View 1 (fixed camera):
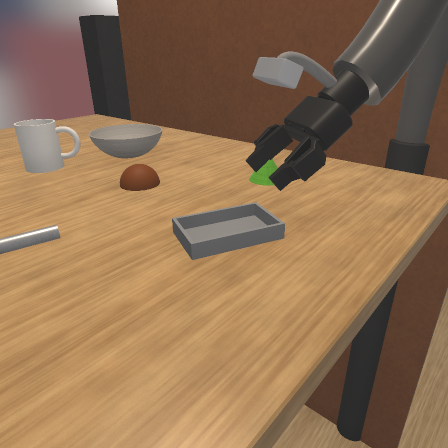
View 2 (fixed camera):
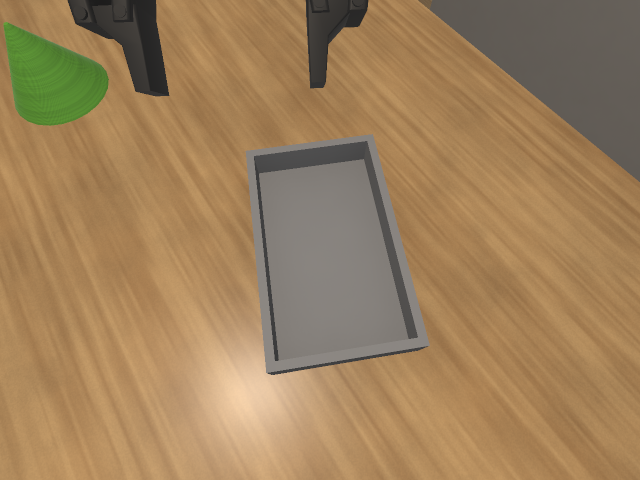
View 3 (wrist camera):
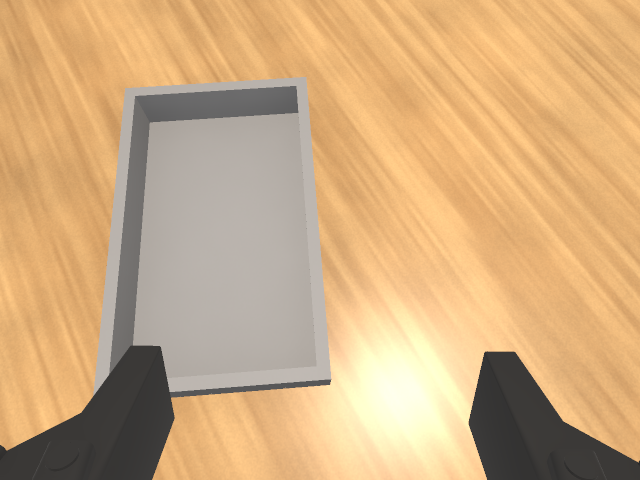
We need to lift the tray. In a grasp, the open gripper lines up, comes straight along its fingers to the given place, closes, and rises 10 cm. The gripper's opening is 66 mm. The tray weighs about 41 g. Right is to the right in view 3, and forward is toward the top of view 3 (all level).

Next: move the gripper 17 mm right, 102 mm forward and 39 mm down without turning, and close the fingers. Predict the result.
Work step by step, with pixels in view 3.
Open fingertips: (278, 111) and (453, 113)
Their height above the table: 17 mm
Way in: clear.
The fingers overlap it by 16 mm from their tips.
Width at the pads: 5 mm
Once gripped, the pads press on it head-on.
Weight: about 41 g
Center of mass: (222, 230)
The pads can hold that.
Answer: It's held firmly, and lifts cleanly.

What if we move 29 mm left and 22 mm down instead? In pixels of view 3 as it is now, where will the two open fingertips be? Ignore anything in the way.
(84, 392) and (338, 396)

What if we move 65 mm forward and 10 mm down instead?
(207, 153) and (435, 156)

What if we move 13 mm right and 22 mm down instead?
(245, 391) and (500, 396)

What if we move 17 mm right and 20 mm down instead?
(258, 391) and (518, 395)
